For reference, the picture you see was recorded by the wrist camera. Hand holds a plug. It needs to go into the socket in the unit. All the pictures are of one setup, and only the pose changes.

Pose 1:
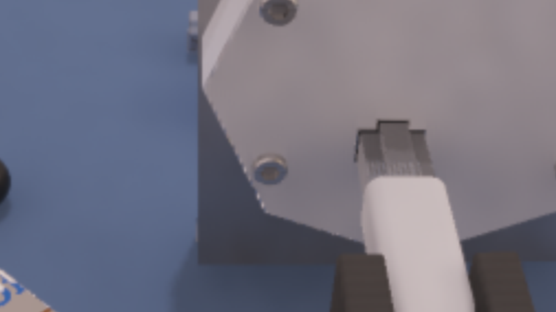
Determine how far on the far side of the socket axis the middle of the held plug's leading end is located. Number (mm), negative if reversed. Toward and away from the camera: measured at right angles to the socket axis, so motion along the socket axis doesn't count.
0.0
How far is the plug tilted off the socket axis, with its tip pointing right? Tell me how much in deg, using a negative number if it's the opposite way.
0.0
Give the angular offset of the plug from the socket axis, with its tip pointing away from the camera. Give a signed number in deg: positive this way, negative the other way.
0.0
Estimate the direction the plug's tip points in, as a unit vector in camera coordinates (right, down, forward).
[0.00, -0.64, 0.77]
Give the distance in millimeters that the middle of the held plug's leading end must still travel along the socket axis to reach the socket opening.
0.1 mm

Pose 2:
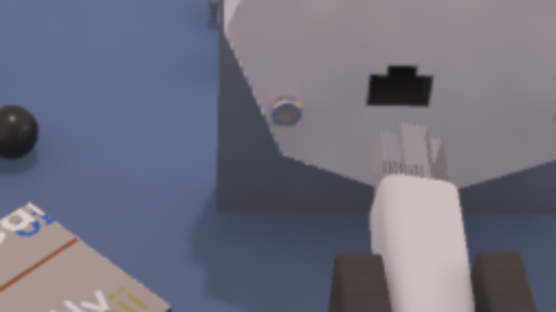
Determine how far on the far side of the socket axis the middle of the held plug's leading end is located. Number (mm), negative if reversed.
1.2
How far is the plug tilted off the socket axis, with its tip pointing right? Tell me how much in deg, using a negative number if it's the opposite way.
3.2
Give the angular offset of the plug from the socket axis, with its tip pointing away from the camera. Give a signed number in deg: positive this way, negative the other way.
1.2
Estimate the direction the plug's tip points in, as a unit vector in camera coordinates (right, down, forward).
[0.08, -0.64, 0.77]
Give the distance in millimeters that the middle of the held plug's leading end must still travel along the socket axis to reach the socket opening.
15.7 mm

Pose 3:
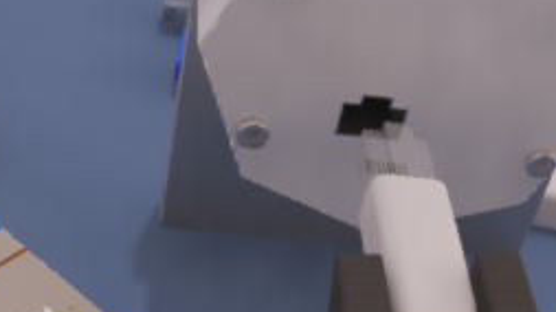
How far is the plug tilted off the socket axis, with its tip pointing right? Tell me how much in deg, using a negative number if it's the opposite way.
0.0
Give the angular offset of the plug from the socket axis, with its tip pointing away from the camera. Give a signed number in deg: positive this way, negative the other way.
0.0
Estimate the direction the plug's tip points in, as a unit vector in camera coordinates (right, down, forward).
[0.00, -0.64, 0.77]
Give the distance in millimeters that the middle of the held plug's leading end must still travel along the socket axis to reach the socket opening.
7.3 mm

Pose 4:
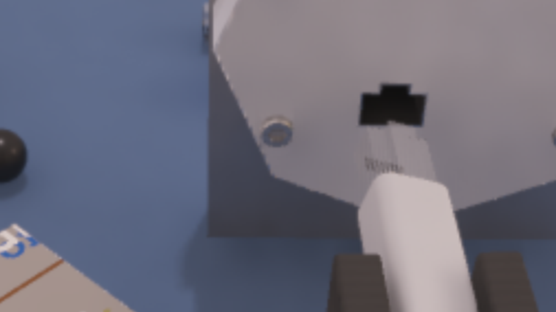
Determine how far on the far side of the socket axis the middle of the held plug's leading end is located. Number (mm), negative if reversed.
0.6
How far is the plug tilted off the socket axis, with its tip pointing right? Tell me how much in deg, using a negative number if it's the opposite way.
-0.6
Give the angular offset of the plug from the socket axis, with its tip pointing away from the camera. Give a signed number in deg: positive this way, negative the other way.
-2.4
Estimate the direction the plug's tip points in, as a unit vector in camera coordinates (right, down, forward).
[0.00, -0.64, 0.77]
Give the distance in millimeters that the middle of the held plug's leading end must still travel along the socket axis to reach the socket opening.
10.1 mm

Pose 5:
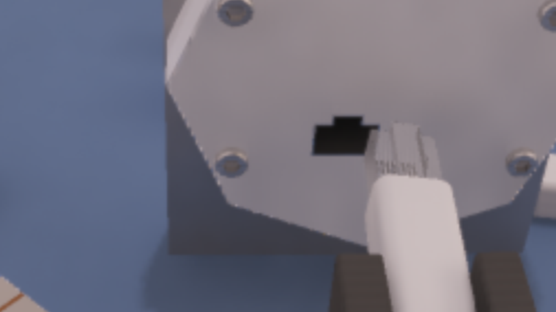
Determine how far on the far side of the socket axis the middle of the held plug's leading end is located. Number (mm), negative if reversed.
-3.6
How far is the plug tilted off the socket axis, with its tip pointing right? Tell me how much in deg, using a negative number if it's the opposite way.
2.2
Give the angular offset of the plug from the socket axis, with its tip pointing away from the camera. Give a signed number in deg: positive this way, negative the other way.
0.6
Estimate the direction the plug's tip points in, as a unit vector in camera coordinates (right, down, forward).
[0.04, -0.64, 0.77]
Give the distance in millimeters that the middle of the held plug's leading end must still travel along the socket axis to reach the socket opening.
9.3 mm

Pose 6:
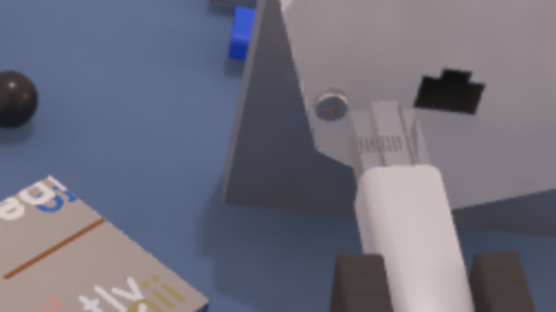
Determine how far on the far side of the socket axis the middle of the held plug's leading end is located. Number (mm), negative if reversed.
-5.1
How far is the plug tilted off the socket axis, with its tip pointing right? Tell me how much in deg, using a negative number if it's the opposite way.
-0.2
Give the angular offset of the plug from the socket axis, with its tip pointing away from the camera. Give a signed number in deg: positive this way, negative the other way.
-10.1
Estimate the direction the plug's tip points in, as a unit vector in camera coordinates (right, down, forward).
[-0.06, -0.76, 0.65]
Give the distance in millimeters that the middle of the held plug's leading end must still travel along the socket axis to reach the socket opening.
8.8 mm

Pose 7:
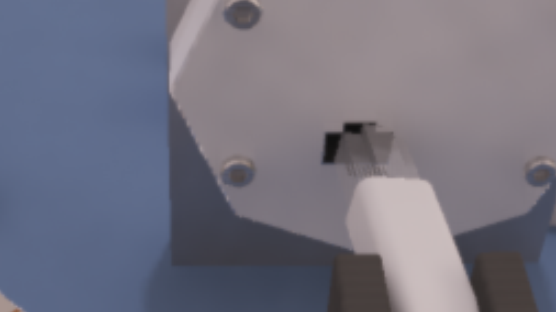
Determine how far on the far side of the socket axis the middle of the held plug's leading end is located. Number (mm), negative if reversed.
-0.4
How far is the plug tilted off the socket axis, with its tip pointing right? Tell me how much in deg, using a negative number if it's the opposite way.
-5.6
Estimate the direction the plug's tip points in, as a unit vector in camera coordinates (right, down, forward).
[-0.10, -0.63, 0.77]
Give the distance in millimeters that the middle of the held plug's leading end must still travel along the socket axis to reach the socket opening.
1.3 mm

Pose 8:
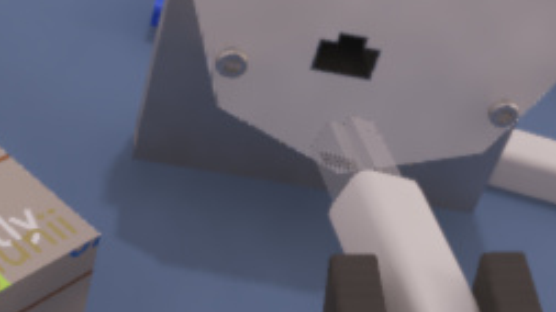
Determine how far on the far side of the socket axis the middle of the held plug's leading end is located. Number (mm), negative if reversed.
0.8
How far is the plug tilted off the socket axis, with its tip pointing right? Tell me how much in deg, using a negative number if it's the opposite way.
-11.1
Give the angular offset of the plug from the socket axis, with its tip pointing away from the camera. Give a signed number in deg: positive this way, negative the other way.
-6.1
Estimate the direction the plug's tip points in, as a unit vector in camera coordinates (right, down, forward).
[-0.21, -0.67, 0.71]
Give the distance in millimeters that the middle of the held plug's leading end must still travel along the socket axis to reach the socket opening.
23.3 mm
